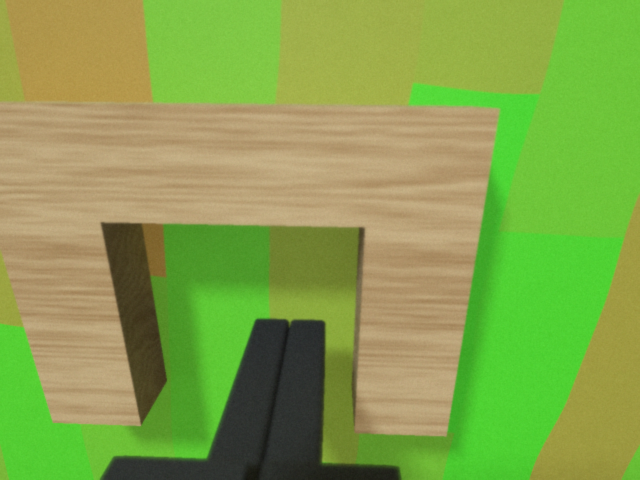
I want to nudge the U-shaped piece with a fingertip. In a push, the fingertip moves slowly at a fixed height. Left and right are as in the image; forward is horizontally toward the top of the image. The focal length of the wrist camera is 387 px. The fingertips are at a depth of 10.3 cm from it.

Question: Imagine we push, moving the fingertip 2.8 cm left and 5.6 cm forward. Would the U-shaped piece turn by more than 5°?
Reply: No.

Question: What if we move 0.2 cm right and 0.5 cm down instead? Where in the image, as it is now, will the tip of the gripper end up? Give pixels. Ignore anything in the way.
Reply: (298, 336)

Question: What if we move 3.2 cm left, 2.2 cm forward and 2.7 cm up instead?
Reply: (95, 330)

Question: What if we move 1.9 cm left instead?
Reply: (221, 345)

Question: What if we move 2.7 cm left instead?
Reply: (190, 344)
